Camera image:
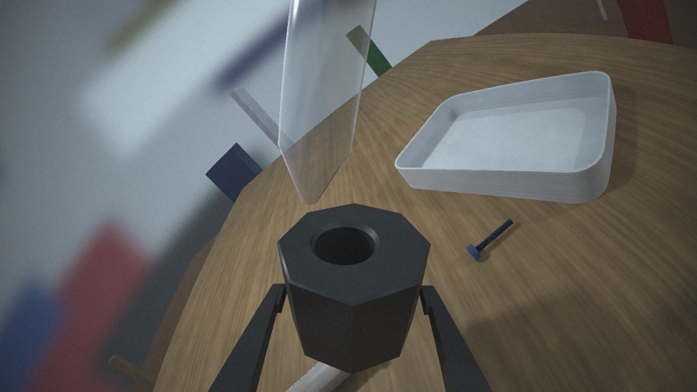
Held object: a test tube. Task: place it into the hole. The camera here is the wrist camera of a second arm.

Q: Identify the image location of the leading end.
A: x=309, y=200

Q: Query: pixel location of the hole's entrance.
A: x=344, y=241

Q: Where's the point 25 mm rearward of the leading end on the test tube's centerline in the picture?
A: x=315, y=139

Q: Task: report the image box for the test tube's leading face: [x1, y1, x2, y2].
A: [301, 195, 317, 204]

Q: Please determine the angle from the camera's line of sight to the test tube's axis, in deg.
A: 56

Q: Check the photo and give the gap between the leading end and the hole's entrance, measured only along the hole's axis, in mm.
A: 24

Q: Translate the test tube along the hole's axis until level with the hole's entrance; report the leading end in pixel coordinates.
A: x=313, y=247

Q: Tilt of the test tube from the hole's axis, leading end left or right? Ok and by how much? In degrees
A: 8° left

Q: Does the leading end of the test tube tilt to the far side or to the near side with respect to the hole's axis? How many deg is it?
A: 4° to the far side

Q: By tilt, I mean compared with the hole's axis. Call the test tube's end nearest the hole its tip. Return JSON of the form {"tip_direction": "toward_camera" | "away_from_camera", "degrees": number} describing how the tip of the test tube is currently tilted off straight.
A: {"tip_direction": "away_from_camera", "degrees": 4}

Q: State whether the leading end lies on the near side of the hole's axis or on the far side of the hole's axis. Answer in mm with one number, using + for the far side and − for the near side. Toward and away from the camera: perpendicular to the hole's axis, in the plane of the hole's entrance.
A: -3

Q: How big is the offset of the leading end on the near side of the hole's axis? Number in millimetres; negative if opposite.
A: +3
